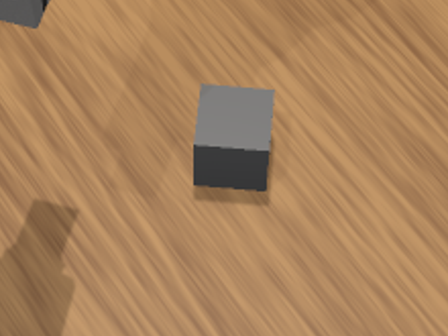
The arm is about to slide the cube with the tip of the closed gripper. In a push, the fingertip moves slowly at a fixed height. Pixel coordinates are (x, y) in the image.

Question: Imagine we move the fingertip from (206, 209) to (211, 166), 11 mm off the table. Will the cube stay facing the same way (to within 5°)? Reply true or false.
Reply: false
